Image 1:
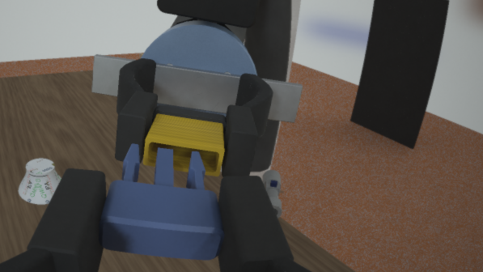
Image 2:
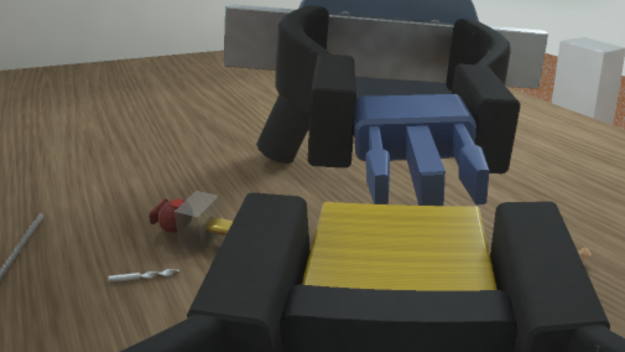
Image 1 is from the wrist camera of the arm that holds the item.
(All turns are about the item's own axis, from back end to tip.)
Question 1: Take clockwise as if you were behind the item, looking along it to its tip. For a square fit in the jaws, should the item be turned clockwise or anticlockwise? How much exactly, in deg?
5 degrees anticlockwise
